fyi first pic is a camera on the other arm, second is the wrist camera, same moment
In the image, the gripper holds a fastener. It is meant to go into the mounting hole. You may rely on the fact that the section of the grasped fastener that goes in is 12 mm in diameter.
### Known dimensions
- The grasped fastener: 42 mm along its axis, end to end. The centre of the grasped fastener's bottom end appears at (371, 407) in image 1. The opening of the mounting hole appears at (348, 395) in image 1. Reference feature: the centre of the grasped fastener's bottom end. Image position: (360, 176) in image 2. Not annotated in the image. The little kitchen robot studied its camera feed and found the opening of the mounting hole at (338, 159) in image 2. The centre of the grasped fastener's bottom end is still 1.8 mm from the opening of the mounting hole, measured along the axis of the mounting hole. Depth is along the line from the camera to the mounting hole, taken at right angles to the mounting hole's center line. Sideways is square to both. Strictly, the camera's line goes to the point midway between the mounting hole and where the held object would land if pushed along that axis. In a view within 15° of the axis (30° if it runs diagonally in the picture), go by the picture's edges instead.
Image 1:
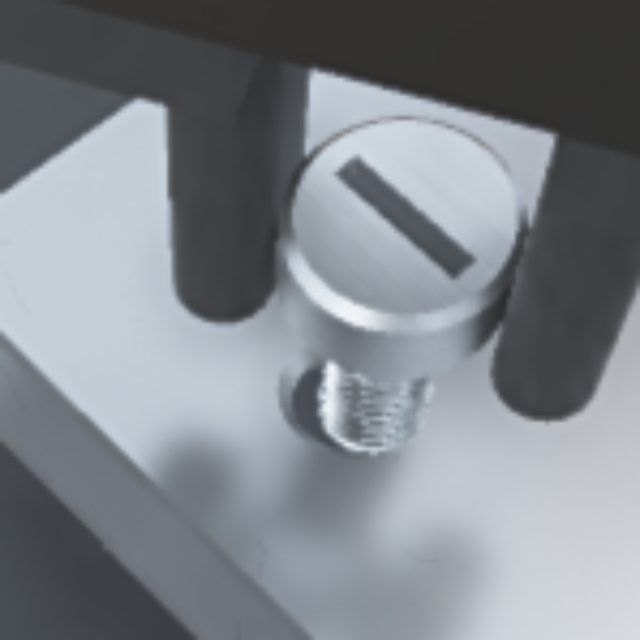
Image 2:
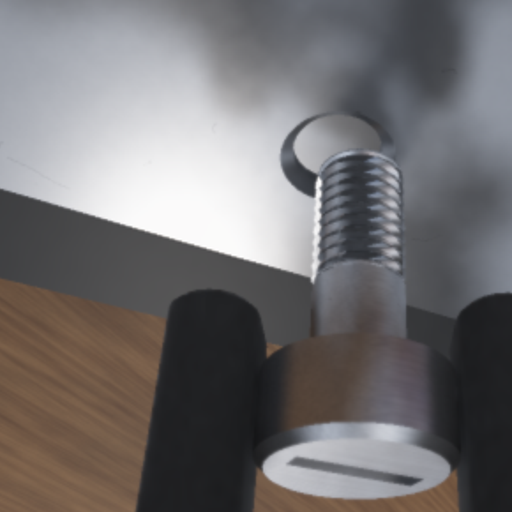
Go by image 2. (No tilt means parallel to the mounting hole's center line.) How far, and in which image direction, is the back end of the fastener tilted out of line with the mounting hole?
4° to the left
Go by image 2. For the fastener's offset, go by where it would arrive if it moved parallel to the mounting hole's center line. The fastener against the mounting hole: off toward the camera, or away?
away
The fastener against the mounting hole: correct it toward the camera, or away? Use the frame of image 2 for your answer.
toward the camera
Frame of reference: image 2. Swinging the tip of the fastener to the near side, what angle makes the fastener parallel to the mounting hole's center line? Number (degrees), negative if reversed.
-7
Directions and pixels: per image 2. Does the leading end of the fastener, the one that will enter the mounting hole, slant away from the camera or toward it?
toward
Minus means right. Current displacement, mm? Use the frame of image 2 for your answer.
-3 mm
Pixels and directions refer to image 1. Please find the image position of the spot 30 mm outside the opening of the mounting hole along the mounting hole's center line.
(398, 241)
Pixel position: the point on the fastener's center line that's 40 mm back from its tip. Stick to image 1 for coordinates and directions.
(402, 226)
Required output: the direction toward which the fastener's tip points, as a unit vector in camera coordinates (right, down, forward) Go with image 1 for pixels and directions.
[0.11, 0.34, 0.93]
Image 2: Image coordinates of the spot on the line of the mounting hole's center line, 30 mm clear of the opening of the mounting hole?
(348, 336)
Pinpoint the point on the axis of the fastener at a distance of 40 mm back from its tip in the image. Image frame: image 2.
(356, 455)
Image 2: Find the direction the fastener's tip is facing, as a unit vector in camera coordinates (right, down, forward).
[0.01, -0.87, 0.50]
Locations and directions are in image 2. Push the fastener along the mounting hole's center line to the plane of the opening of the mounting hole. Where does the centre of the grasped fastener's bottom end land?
(359, 167)
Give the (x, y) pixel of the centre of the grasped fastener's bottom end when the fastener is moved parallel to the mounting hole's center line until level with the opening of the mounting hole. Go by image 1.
(369, 415)
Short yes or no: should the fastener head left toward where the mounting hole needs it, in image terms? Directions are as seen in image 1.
Yes
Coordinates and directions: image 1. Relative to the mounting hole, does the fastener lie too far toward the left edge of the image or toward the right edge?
It lies too far toward the right edge.
